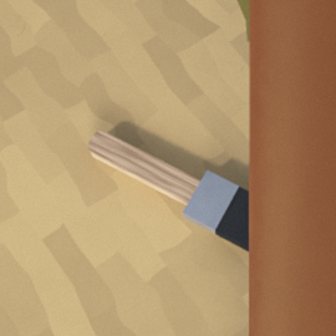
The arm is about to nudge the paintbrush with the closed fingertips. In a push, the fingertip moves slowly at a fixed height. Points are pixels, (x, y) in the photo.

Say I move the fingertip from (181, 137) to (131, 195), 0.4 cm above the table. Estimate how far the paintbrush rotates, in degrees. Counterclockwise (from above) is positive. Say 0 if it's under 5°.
26
